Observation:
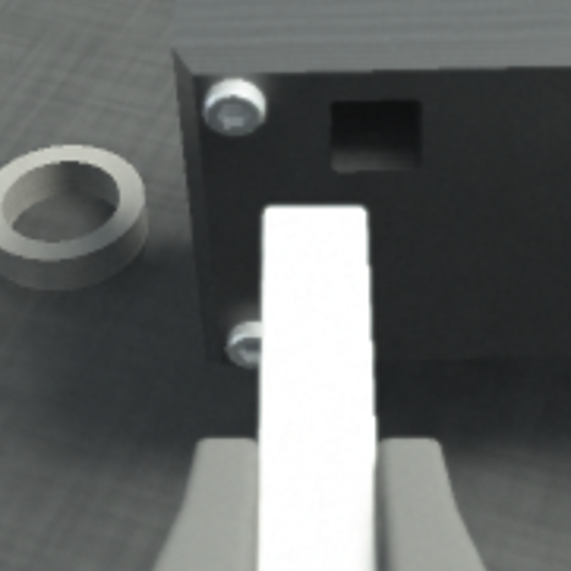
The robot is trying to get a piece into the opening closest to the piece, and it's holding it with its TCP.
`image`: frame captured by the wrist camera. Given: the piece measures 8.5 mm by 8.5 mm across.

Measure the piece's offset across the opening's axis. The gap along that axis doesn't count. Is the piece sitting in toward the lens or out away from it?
in

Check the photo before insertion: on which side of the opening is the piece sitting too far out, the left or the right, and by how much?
The left, 5.7 mm

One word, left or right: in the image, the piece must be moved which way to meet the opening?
right

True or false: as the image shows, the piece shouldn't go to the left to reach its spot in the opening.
True
